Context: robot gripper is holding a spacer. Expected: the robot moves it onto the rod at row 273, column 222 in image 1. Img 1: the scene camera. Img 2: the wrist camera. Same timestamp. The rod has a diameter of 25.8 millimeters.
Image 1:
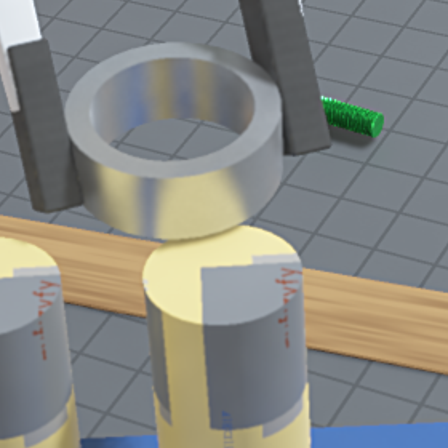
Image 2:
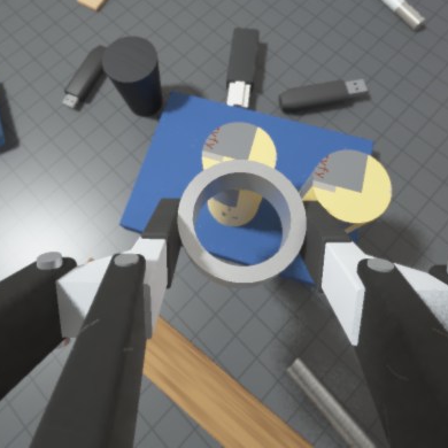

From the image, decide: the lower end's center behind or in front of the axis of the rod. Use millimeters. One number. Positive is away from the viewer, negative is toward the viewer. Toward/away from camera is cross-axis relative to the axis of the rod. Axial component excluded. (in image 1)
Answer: +26.0

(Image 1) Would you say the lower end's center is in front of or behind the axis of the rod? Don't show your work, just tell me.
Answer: behind

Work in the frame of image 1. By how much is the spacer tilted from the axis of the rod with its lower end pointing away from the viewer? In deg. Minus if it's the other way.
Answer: +4.1

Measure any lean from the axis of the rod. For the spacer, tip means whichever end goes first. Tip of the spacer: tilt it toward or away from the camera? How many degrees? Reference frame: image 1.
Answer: Toward, 4.1°

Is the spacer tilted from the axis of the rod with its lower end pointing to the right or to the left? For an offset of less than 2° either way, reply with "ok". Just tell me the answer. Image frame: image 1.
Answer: ok
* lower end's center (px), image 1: [176, 169]
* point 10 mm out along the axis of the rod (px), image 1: [218, 224]
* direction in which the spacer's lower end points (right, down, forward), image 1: [0.11, 0.78, 0.61]
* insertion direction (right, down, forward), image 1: [0.12, 0.82, 0.55]
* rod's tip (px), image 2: [239, 155]
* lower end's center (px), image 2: [238, 229]
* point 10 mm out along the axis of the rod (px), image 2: [240, 142]
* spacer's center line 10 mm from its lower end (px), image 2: [240, 220]
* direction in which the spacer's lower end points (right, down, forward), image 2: [0.02, 0.39, 0.92]
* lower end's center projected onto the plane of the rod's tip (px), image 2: [238, 231]
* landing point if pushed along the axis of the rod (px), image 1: [177, 180]

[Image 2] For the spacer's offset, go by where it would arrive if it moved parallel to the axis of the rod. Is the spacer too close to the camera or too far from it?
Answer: Too close
